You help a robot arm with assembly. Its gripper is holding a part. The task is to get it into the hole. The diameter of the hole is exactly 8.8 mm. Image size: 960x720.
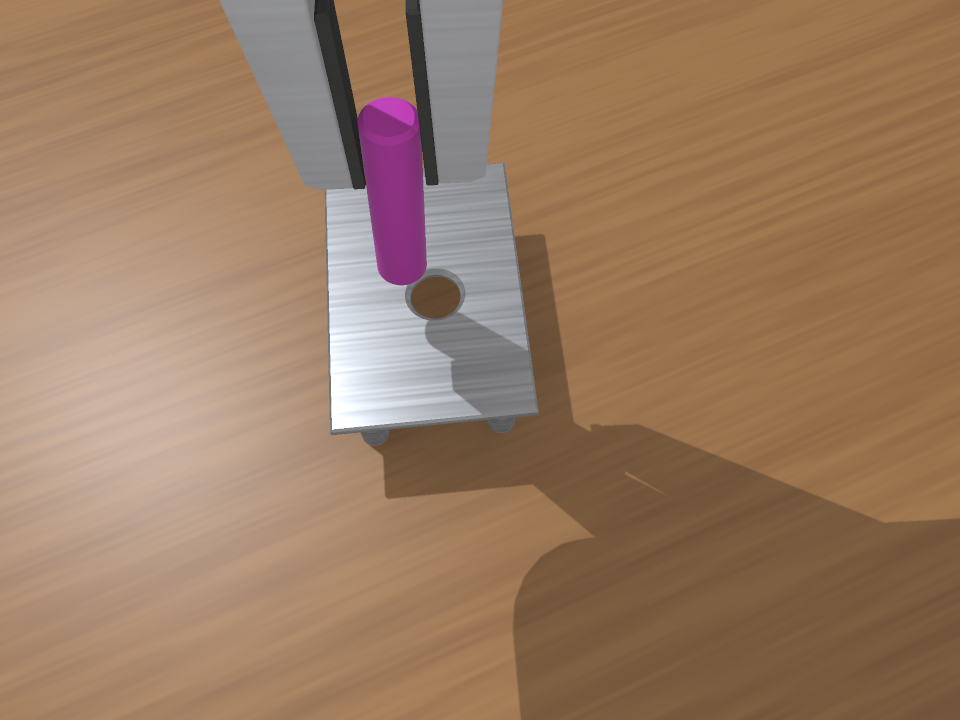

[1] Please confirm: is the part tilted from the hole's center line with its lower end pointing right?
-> no

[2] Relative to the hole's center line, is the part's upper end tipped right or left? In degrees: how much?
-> 3° right

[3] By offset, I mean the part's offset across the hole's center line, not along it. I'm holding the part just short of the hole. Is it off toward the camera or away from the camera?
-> It's off toward the camera.

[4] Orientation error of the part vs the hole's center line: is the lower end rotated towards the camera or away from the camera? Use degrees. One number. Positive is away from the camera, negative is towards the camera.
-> -1

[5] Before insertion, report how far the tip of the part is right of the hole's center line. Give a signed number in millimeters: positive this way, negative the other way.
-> -5
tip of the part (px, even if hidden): [402, 266]
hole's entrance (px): [435, 294]
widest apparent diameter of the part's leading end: 40 px
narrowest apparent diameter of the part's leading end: 34 px
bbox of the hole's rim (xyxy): [409, 272, 460, 316]
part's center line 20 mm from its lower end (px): [395, 187]
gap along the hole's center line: 12 mm
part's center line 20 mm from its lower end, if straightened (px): [387, 190]
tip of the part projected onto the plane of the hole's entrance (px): [409, 304]
